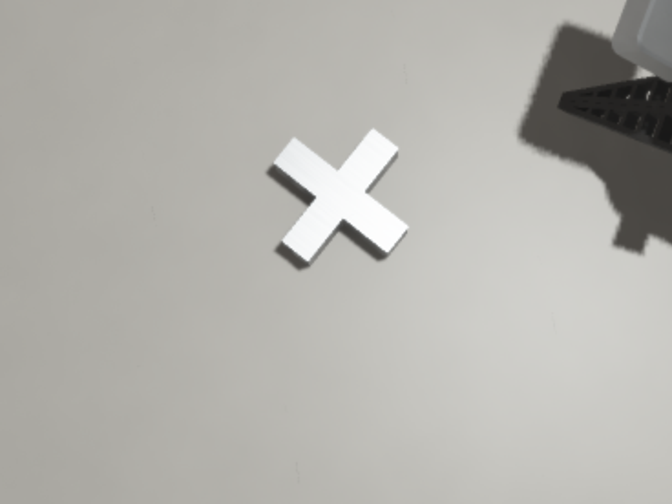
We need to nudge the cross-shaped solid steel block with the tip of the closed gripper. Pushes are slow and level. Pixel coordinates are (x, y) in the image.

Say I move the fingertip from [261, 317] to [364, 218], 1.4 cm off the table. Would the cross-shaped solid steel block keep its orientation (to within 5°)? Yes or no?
No
